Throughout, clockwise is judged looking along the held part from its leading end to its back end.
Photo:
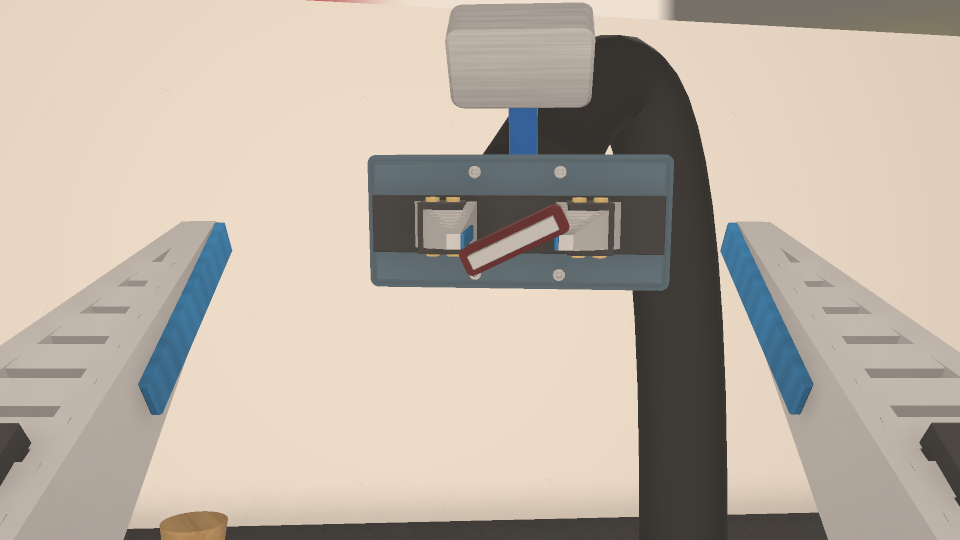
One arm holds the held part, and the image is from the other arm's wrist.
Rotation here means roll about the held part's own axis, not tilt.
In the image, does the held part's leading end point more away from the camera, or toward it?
toward
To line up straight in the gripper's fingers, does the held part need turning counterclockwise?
no
